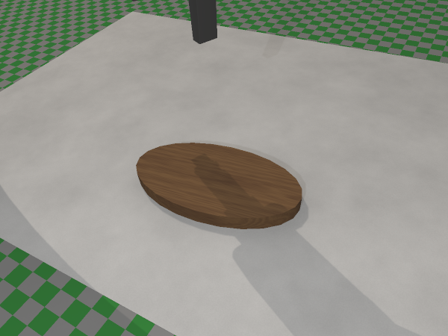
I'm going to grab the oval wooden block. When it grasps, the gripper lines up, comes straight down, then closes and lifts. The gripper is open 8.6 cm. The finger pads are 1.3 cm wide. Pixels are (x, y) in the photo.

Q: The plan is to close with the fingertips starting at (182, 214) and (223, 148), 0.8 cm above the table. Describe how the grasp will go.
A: It's held firmly, and lifts cleanly.
